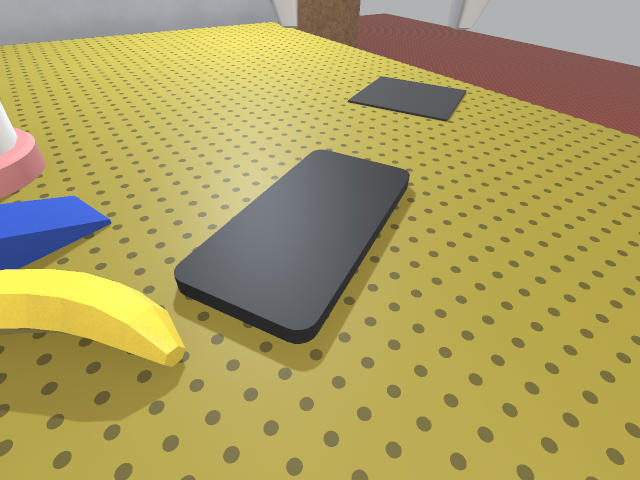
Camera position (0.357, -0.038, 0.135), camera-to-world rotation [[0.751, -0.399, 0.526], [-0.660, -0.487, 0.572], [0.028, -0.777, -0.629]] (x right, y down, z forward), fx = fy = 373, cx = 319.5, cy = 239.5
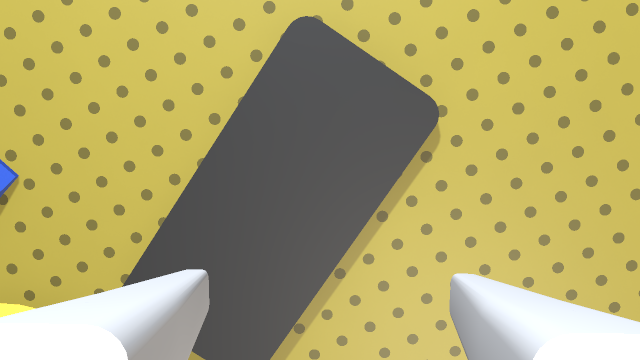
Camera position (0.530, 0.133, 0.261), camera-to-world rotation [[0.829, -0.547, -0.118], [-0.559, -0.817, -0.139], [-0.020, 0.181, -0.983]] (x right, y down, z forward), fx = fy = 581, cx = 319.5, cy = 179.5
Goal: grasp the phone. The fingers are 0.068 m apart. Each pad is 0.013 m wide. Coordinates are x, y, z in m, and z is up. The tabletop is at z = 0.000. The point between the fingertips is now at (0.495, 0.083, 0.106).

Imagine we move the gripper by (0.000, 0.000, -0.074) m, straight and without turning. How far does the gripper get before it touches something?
All the way

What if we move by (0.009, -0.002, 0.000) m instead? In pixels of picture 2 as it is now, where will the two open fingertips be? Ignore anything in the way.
(237, 279) and (479, 283)

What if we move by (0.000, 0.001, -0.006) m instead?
(212, 281) and (444, 284)

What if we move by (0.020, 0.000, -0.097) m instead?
(290, 186) and (444, 188)

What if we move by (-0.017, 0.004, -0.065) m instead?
(201, 245) and (374, 247)

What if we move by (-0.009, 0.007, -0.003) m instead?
(170, 285) and (407, 289)

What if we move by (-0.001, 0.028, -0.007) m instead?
(153, 206) and (390, 210)
